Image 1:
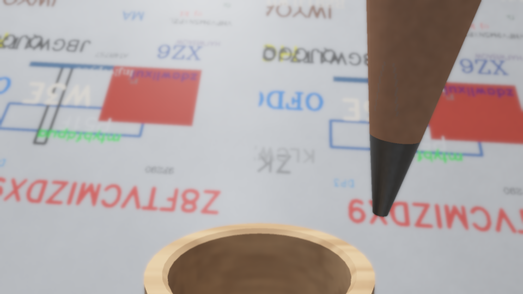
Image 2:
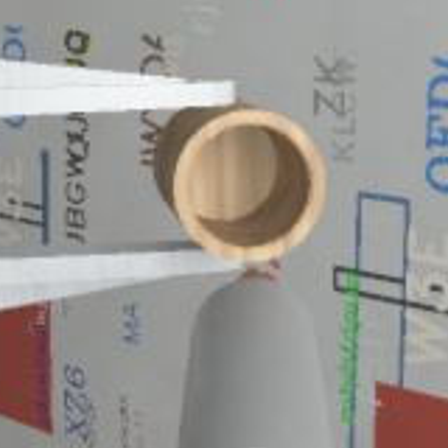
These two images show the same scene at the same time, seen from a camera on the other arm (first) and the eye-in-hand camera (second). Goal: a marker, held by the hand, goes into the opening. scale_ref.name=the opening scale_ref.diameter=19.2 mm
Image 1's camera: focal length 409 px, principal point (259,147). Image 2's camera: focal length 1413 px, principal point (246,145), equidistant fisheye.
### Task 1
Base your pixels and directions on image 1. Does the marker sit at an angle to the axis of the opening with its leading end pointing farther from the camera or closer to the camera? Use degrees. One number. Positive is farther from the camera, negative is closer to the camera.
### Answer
+9
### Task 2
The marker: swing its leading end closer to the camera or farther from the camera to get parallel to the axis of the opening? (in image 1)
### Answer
closer
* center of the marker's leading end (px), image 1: (380,213)
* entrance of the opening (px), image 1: (259,264)
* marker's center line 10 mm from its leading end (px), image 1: (398,117)
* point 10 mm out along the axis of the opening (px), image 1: (259,173)
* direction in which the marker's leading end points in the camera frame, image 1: [-0.07, 0.94, 0.34]
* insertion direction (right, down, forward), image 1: [0.00, 0.98, 0.19]
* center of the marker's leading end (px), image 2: (252,271)
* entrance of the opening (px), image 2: (250,186)
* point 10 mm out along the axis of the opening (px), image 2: (261,195)
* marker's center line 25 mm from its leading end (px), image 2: (252,319)
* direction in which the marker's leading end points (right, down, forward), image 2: [0.00, -0.17, 0.99]
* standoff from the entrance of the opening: 6.2 mm
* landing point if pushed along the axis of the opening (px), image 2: (245,264)
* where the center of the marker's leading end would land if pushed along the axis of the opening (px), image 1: (376,269)
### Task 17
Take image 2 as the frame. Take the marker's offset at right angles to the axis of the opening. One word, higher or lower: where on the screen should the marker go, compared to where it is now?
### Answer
higher
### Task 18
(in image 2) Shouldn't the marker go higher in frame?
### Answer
Yes
